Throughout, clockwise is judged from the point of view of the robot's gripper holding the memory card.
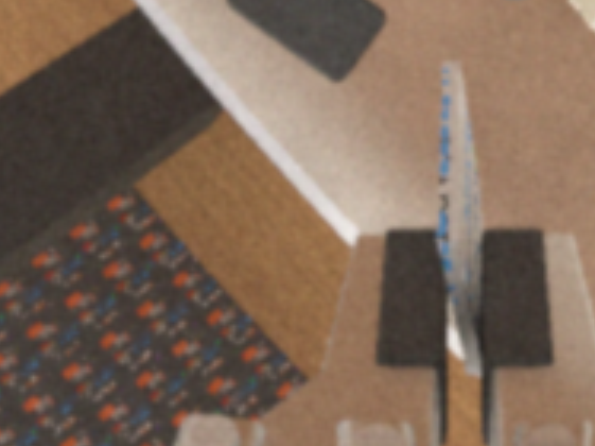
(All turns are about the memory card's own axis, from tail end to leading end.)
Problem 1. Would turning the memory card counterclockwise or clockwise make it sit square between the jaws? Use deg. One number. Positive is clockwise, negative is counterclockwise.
7
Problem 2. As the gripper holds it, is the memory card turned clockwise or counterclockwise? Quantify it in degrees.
counterclockwise, 7 degrees
